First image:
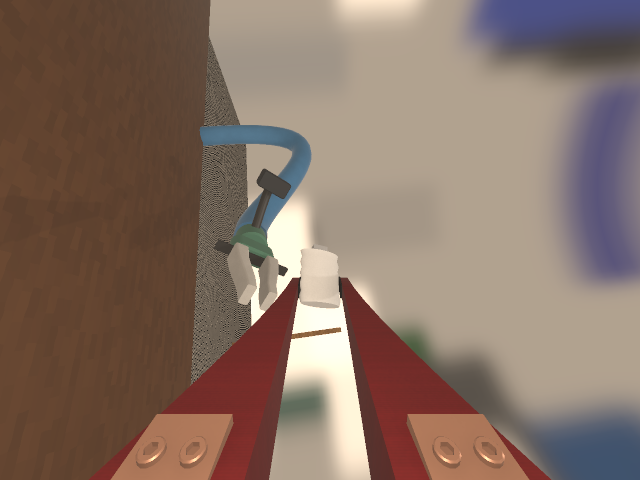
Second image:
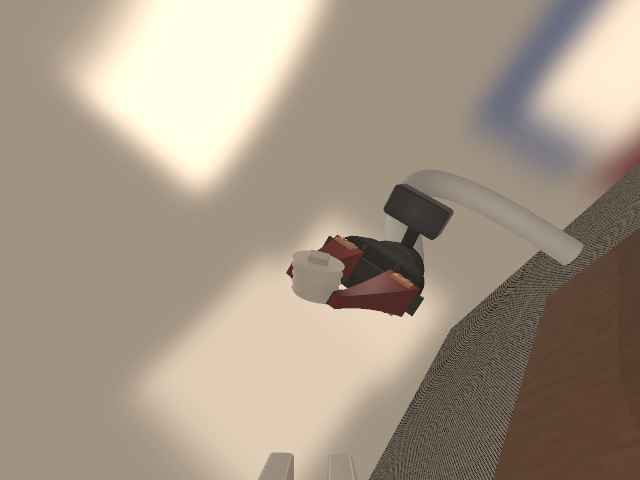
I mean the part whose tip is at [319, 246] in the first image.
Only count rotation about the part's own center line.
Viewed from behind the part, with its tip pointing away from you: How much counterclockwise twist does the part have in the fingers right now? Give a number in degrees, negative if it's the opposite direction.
-25
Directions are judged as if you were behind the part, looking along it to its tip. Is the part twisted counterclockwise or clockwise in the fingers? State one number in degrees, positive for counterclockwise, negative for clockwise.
-25
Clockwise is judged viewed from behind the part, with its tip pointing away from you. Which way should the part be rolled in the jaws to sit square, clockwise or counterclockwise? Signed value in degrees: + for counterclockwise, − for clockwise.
25
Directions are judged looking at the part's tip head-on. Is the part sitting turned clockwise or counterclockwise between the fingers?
counterclockwise
